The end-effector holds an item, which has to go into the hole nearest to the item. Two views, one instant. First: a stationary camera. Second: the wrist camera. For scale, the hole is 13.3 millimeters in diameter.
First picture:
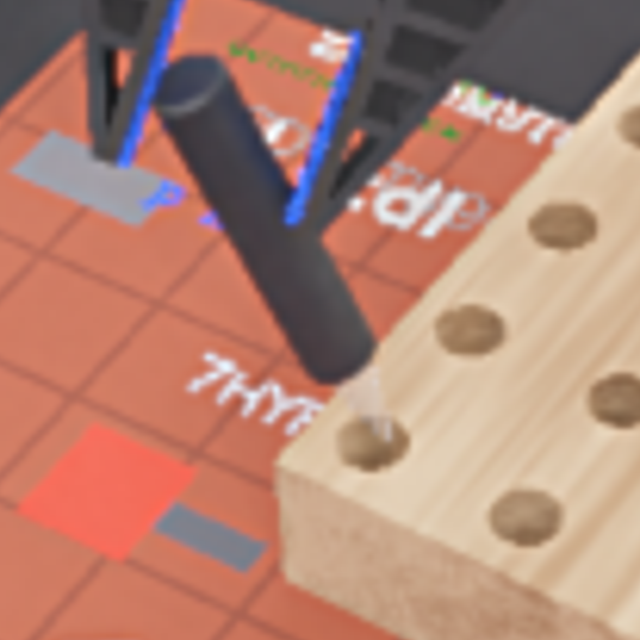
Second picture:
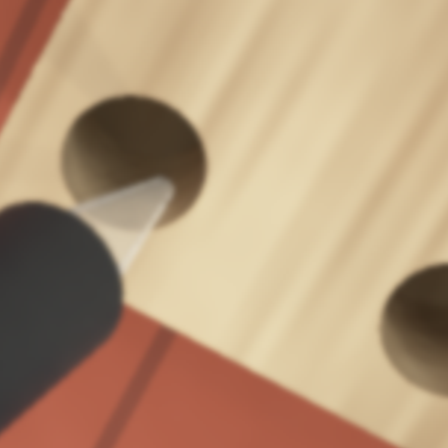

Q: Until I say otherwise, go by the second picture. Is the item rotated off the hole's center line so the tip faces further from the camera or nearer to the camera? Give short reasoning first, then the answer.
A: Tip at [163, 188]
20 mm back along its center line: [60, 269]
If it were straight, that would be at [139, 272]
The difference has a component of 26.2 px further from the camera
At about 11.22 px/mm, that's 26.2 / 11.22 = 2.3 mm
Its back end leans asin(2.3 / 20) = 7° that way, so its tip points nearer to the camera
So: nearer
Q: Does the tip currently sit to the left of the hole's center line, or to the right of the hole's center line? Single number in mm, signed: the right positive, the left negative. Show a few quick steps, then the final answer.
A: Tip at [163, 188], hole at [133, 163]
Gap along the axis ≈ 3.0 mm
Pushed straight in, it lands at [166, 176]
Its miss has a component of 35.7 px to the right
Scale that way ≈ 11.27 px/mm
Offset = 35.7 / 11.27 = 3.2 mm
So: 3.2
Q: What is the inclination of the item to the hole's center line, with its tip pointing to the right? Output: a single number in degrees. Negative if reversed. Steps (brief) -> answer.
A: Tip at [163, 188]
20 mm back along its center line: [60, 269]
If it were straight, that would be at [139, 272]
The difference has a component of 76.6 px to the left
At about 12.5 px/mm, that's 76.6 / 12.5 = 6.1 mm
Its back end leans asin(6.1 / 20) = 18° that way, so its tip points to the right
So: 18
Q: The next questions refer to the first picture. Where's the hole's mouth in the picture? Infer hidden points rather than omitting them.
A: [371, 442]
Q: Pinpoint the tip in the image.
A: [387, 437]
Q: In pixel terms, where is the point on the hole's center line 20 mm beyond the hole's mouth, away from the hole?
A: [367, 364]
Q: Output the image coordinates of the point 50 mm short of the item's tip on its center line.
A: [278, 245]
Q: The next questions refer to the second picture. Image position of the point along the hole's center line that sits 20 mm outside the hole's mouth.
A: [106, 244]
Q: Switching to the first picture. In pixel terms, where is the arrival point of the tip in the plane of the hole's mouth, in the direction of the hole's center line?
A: [388, 448]
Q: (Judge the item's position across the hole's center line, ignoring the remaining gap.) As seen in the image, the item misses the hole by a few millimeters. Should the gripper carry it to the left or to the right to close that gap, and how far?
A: To the left, 2.8 mm
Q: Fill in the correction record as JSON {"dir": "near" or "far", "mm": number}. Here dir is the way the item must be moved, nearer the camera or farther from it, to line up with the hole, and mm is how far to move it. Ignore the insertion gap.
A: {"dir": "far", "mm": 1.6}
